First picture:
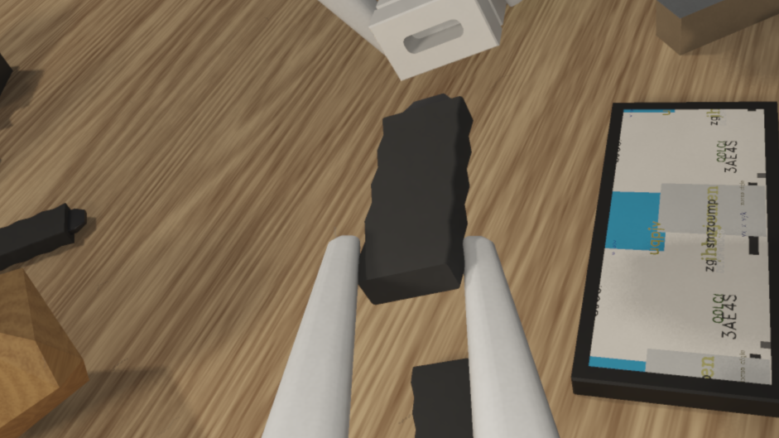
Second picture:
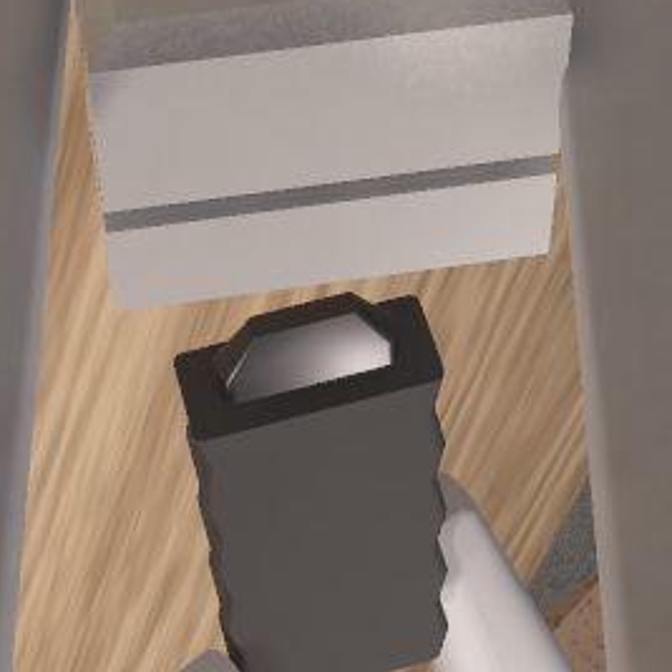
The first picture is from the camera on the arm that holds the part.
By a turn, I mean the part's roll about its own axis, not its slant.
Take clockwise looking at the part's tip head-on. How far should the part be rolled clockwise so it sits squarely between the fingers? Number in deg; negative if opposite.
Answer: -23
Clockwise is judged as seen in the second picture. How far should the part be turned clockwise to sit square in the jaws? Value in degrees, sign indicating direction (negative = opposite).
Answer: -23
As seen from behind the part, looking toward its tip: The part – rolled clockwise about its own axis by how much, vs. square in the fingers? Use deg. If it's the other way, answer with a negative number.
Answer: -23
